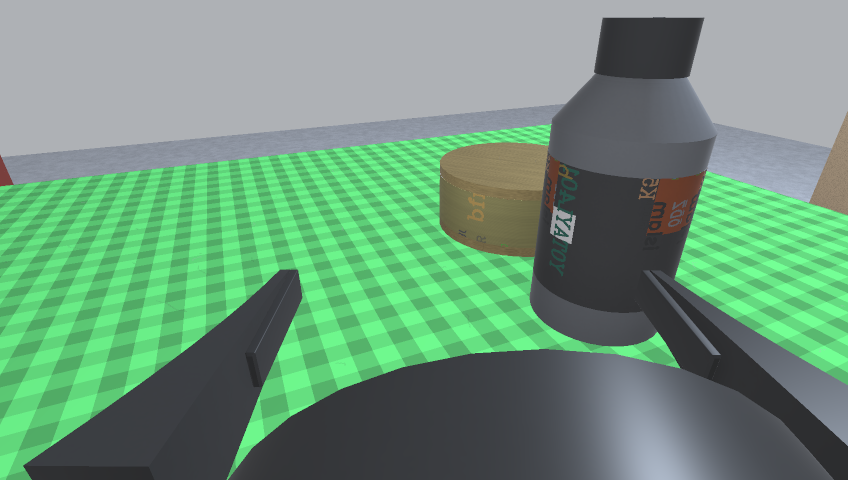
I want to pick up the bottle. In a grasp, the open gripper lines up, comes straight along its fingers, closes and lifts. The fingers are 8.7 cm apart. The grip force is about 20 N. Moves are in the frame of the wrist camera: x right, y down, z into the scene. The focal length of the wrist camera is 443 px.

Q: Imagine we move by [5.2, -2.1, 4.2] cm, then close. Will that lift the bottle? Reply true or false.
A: true

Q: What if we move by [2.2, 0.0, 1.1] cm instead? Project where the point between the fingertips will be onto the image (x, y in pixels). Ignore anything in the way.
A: [541, 279]

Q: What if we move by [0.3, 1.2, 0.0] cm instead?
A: [478, 329]

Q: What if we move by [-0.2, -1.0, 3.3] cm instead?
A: [451, 243]
